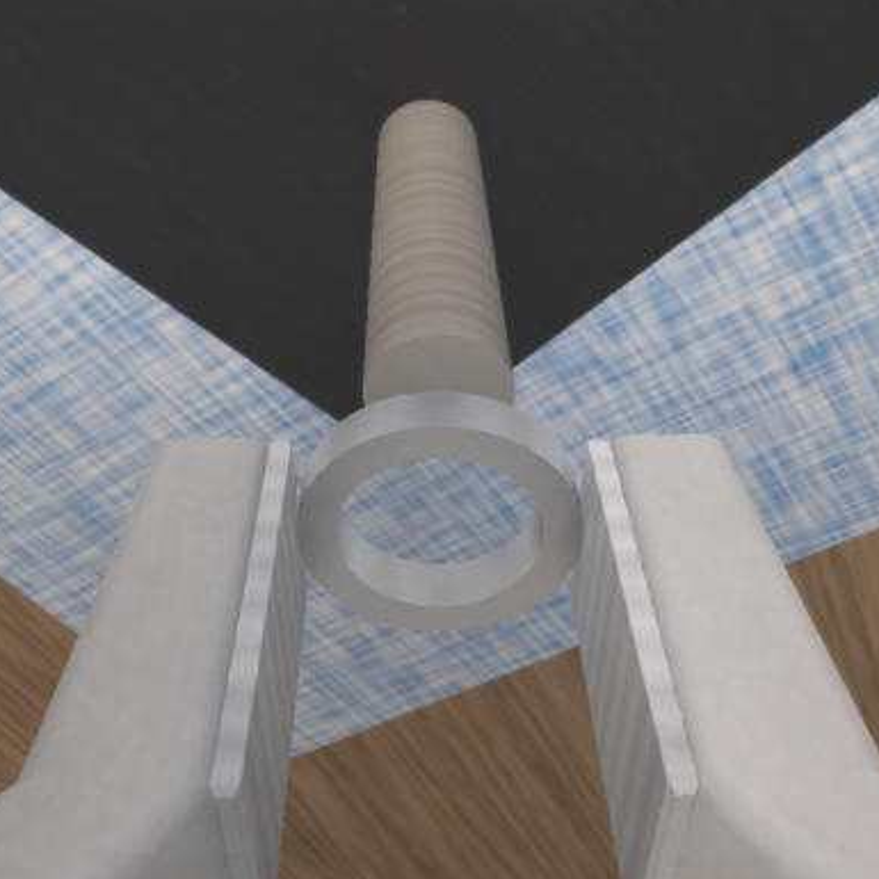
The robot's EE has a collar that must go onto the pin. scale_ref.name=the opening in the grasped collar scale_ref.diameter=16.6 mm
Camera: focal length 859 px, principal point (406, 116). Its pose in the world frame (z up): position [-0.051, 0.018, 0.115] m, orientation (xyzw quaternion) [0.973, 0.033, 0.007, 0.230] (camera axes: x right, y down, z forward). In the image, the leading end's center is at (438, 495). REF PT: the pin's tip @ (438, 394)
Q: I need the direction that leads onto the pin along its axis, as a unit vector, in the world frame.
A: [0.00, 0.00, -1.00]
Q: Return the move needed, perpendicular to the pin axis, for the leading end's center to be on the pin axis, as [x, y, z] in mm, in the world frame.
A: [0.5, -0.5, 0.0]
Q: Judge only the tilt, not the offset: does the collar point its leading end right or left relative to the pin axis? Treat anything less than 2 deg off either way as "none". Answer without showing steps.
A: none
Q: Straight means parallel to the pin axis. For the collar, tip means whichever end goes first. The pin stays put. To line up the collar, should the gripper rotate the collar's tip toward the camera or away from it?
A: Rotate the tip 2° toward the camera.
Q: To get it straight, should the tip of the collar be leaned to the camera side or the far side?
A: Lean it 2° to the camera side.
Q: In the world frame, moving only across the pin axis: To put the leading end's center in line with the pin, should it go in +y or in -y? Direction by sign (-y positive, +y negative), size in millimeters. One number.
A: 0.5
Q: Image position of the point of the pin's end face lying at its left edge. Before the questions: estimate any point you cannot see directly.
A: (363, 396)
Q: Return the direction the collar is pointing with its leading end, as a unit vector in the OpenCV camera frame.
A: [0.02, -0.41, 0.91]
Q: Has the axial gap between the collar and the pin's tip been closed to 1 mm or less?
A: no
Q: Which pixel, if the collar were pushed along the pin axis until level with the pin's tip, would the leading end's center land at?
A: (434, 390)
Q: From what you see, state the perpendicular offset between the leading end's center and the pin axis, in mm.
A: 0.7 mm
